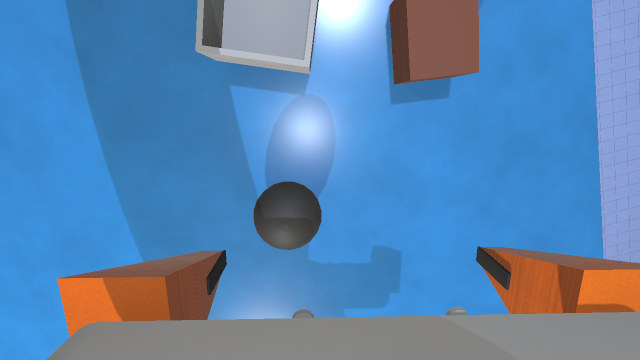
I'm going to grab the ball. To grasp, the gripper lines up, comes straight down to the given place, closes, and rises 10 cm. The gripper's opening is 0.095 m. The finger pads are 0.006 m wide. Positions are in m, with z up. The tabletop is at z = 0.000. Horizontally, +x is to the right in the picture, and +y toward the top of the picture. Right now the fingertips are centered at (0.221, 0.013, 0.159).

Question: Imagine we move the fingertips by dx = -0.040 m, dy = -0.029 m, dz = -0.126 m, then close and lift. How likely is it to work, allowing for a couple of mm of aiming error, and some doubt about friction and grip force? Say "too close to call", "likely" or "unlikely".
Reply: likely

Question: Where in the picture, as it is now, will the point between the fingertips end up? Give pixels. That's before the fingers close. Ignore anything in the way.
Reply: (280, 216)
